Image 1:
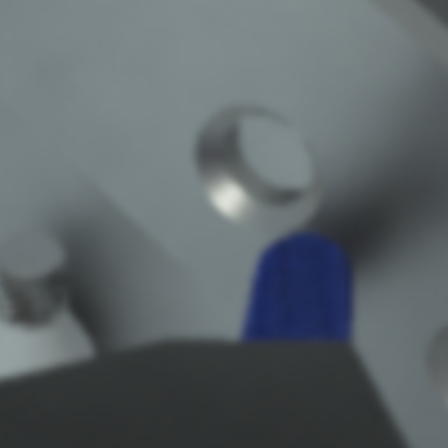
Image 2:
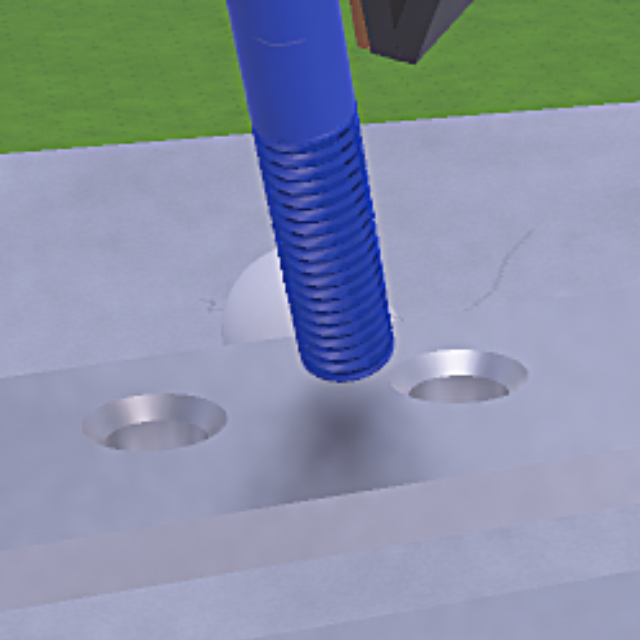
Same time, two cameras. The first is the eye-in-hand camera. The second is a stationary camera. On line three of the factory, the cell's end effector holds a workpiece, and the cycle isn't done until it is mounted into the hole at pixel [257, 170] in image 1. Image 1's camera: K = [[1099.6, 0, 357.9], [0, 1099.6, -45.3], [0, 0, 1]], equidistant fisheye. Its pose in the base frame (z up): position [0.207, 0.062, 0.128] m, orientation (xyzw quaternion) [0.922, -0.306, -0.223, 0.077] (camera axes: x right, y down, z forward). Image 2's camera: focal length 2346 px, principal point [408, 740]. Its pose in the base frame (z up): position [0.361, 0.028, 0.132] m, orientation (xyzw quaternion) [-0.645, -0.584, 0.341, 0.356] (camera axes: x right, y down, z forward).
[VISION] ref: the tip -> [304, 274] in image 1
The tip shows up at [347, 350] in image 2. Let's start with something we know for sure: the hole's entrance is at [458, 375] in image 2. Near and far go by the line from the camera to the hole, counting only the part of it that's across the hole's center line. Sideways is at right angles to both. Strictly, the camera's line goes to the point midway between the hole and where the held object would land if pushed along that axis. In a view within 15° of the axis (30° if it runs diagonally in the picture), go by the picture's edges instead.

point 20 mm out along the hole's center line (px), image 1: [155, 271]
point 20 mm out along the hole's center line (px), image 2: [455, 182]
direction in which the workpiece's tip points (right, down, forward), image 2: [0.12, 0.61, 0.79]
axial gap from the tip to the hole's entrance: 2.9 mm
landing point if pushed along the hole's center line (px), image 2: [348, 377]
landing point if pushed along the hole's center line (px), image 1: [316, 260]
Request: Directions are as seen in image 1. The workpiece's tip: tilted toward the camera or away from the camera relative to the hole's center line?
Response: away
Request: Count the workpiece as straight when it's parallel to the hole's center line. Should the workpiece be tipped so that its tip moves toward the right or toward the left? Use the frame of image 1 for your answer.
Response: Its tip should move toward the right.
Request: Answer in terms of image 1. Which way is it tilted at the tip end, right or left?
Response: left
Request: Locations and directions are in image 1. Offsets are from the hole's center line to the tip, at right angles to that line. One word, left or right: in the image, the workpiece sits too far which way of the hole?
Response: right
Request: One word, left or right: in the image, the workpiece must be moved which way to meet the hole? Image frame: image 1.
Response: left
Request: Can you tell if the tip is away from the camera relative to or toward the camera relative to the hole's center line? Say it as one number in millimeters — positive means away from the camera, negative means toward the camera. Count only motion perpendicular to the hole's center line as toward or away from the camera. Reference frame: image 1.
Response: 3.8
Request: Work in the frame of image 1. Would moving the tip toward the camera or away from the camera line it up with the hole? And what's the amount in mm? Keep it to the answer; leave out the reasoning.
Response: 3.8 mm toward
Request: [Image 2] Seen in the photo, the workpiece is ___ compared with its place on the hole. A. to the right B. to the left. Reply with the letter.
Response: B
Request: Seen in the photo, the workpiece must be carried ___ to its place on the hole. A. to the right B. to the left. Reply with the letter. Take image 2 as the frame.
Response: A
